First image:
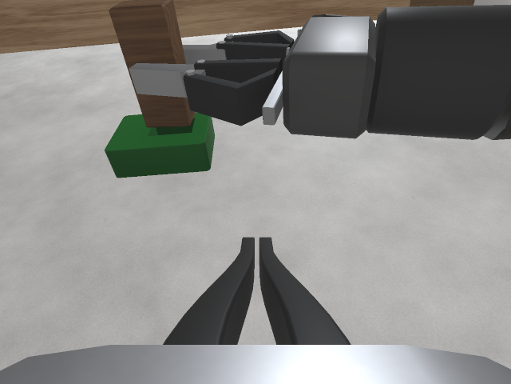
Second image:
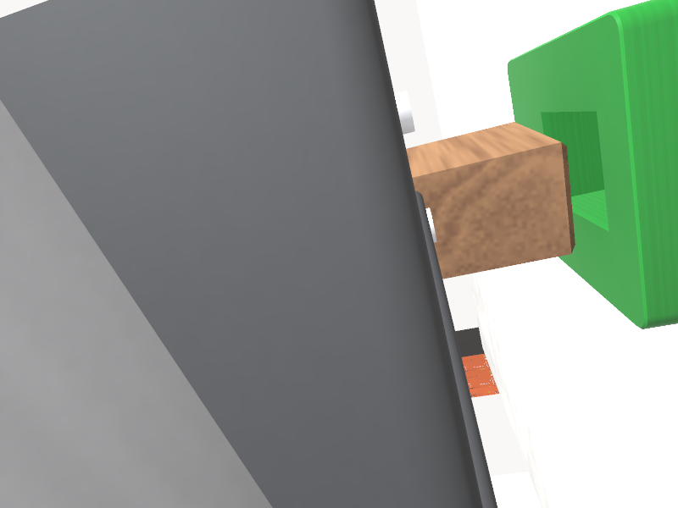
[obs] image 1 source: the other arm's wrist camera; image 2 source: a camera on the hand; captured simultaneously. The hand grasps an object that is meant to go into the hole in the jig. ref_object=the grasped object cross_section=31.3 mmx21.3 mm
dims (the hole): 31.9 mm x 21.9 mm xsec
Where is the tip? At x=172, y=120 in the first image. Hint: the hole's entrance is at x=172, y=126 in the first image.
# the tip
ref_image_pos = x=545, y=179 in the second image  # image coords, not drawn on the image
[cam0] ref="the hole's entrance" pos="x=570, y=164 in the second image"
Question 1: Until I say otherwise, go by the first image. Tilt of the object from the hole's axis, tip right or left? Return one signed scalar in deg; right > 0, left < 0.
-0.2
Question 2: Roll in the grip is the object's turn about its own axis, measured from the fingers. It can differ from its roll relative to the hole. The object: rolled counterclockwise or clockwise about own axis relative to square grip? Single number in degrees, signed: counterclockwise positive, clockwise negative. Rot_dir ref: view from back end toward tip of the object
11.1
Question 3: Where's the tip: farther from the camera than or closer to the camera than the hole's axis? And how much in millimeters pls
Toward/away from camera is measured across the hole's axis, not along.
closer, 2.0 mm
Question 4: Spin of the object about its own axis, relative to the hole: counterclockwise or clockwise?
clockwise
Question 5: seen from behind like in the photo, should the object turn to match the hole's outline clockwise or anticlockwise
anticlockwise
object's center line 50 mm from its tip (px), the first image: x=153, y=48
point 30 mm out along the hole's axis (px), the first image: x=161, y=87
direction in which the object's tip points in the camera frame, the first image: [0.07, 0.76, 0.65]
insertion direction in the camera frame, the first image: [0.07, 0.76, 0.65]
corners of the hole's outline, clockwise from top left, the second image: x=540, y=112, x=596, y=111, x=609, y=231, x=552, y=200
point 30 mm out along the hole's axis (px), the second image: x=428, y=196
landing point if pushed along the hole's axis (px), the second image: x=574, y=172
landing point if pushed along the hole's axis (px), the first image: x=174, y=127
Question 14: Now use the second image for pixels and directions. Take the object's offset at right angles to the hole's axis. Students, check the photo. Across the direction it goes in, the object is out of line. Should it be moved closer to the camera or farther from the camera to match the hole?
Farther
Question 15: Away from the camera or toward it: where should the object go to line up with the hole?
Away from it
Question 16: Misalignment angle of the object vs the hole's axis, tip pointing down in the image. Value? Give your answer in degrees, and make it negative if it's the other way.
0.0
